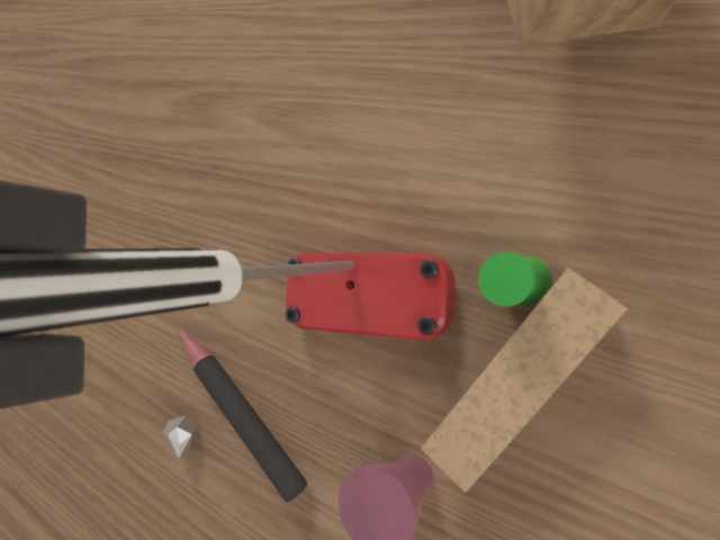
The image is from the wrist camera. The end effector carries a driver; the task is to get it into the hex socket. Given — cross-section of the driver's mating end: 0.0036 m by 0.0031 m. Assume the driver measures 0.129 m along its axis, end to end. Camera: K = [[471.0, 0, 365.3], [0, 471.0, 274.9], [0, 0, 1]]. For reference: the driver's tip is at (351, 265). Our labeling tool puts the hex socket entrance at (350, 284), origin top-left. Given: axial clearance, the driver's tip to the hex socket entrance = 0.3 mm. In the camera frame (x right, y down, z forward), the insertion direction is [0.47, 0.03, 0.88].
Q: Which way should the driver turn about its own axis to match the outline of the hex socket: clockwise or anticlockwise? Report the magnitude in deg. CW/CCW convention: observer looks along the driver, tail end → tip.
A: Can't tell exactly from this view: probably between 7.0° clockwise and 24.0° anticlockwise. I'd look again from closer, or from another side.

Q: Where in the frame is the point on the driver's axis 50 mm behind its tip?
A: (260, 272)

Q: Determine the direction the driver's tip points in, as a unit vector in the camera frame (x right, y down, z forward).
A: [0.47, -0.06, 0.88]

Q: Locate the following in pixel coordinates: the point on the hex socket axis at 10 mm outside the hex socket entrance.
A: (335, 284)

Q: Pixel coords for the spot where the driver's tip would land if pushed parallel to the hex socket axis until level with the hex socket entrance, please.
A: (351, 265)

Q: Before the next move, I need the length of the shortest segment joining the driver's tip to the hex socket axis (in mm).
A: 7.1 mm
